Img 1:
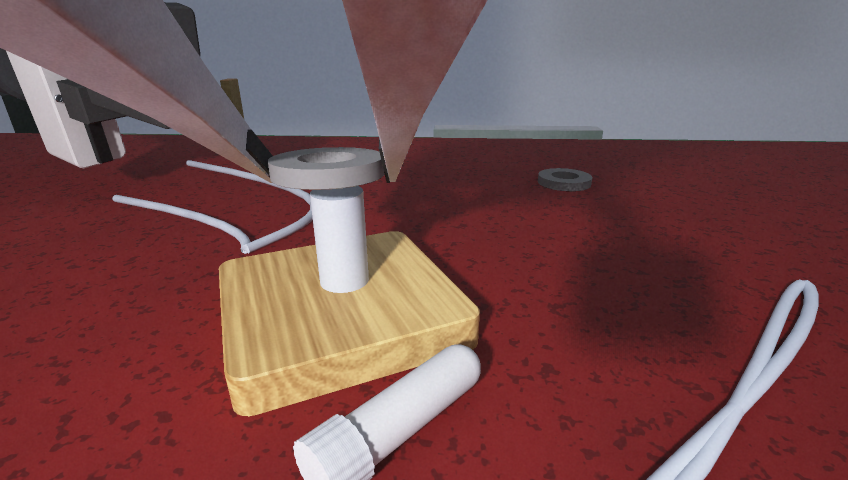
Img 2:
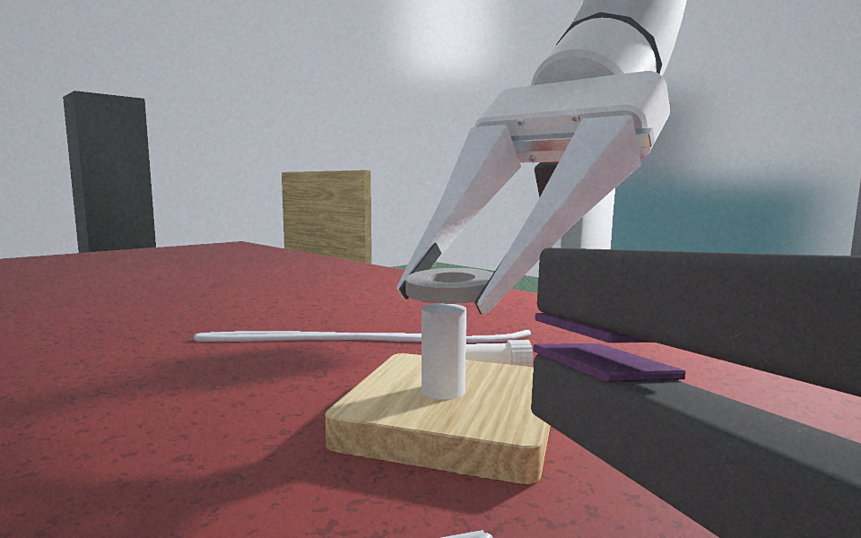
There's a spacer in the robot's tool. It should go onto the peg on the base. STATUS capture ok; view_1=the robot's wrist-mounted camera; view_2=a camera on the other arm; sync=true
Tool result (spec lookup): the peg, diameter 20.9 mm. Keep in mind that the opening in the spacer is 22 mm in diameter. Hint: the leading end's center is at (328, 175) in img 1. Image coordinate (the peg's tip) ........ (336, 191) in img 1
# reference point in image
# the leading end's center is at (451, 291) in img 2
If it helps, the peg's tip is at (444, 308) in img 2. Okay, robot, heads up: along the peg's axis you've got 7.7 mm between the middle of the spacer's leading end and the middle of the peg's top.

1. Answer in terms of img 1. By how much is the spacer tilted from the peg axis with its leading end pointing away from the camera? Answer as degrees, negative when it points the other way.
-3
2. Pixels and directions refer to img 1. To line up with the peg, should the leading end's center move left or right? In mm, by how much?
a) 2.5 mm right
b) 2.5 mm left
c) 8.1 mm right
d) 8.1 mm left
a
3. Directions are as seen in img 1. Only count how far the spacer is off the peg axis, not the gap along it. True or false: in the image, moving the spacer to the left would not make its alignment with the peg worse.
False
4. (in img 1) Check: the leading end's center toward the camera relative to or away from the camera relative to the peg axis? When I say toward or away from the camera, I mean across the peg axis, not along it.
Toward
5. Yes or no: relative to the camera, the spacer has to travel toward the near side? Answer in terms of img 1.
No
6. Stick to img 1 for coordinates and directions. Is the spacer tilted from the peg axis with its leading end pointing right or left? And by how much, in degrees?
1° left
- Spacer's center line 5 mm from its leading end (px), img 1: (327, 162)
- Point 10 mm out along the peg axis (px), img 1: (334, 167)
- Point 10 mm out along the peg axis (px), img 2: (444, 287)
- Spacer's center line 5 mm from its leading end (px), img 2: (451, 281)
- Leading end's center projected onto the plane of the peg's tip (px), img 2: (451, 307)
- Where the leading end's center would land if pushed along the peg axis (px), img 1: (330, 194)
